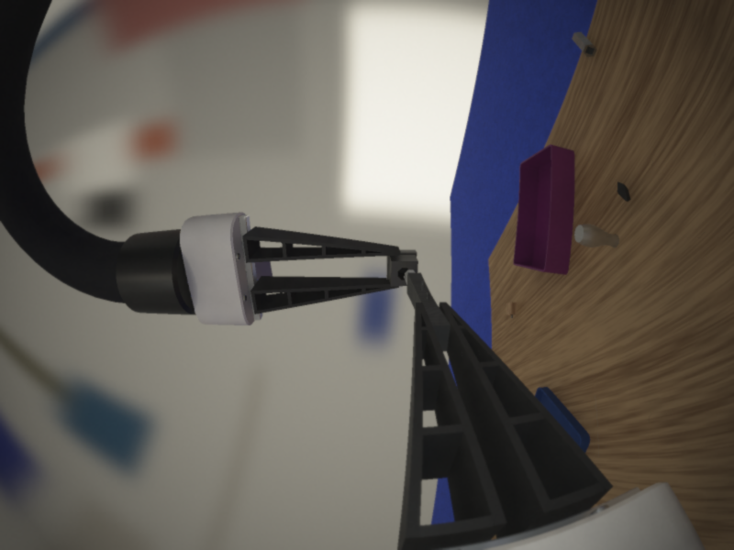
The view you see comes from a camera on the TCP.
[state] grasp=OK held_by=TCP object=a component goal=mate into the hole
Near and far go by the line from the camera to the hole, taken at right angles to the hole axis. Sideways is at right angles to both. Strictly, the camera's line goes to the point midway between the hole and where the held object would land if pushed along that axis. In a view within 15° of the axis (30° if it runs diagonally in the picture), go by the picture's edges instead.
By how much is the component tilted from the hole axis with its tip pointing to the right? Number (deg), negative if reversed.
-2

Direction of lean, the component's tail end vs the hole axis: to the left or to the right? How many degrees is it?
2 degrees right

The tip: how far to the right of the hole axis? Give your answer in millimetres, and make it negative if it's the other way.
3.7

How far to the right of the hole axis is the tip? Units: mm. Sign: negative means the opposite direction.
3.7
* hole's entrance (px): [404, 274]
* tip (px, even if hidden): [410, 275]
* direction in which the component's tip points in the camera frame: [-0.03, -0.34, 0.94]
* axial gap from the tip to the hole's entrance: 10.8 mm
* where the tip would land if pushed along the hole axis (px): [408, 269]
